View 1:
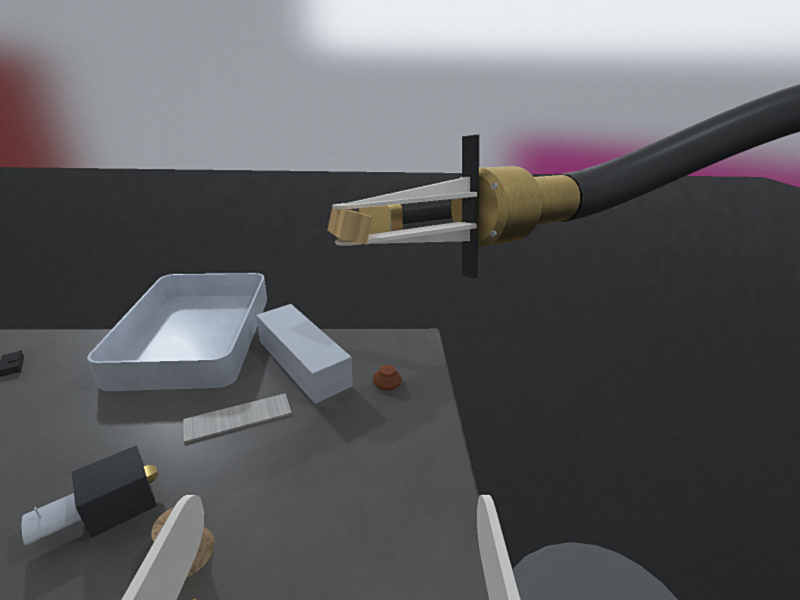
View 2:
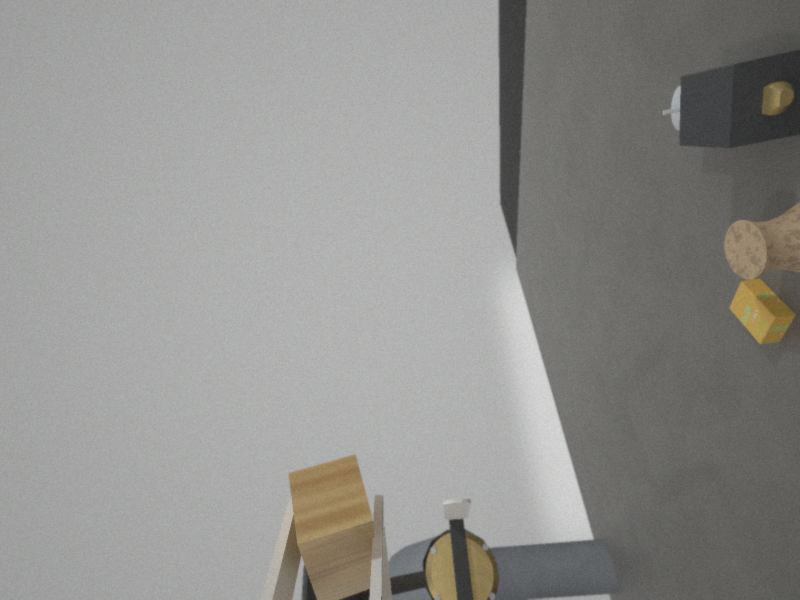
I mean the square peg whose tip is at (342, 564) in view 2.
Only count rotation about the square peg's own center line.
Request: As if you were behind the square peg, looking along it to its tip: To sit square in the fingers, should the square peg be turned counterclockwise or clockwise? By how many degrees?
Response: clockwise, 17.2°

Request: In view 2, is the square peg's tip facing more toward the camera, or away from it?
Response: away
